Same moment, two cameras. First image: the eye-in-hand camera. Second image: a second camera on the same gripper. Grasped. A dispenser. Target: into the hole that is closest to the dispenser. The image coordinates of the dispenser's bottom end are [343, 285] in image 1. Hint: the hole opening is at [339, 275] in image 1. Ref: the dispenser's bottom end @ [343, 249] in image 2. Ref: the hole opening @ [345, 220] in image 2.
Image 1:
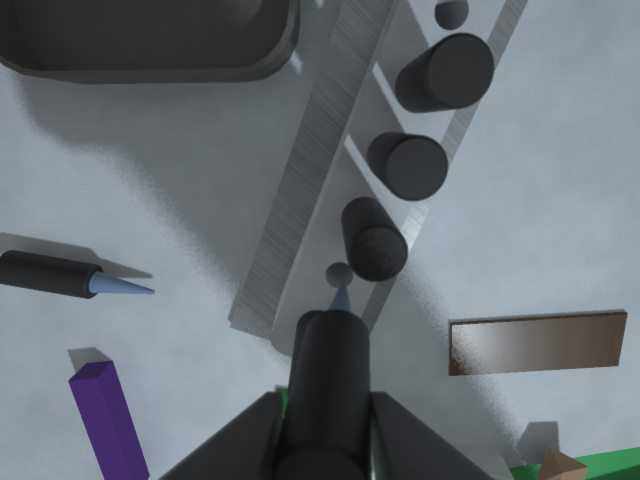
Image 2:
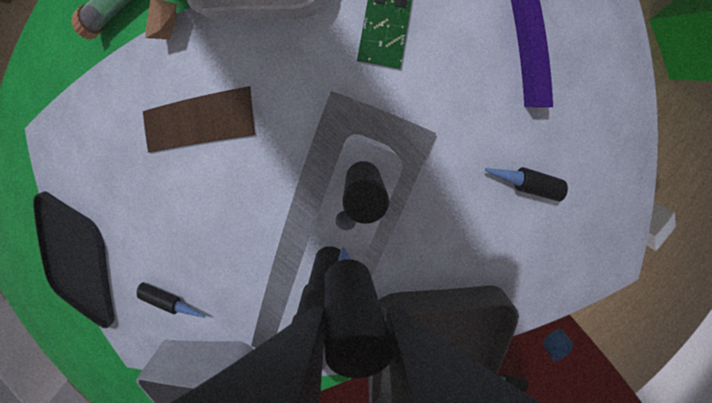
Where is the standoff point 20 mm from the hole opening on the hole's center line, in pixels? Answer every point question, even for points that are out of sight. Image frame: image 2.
[344, 235]

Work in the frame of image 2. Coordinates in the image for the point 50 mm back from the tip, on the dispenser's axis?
[352, 307]

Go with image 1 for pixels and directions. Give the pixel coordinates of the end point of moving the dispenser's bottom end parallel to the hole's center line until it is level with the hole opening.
[340, 262]

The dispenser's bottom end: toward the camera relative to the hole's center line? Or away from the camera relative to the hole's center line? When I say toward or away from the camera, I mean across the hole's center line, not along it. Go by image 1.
Toward

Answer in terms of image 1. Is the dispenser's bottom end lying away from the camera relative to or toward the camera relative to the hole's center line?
Toward

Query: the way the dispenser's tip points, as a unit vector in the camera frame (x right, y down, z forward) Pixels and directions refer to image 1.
[0.10, -0.36, 0.93]

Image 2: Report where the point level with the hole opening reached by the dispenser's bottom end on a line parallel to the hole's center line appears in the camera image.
[345, 230]

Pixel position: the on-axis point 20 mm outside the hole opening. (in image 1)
[341, 295]

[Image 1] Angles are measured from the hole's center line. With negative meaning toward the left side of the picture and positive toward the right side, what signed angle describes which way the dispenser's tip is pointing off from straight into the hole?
+6°

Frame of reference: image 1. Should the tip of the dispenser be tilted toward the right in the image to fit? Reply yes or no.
no

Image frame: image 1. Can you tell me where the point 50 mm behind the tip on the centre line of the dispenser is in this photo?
[331, 384]

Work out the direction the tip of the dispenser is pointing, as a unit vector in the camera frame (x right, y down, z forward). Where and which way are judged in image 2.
[-0.10, -0.23, 0.97]

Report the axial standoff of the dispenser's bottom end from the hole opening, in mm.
23.8 mm
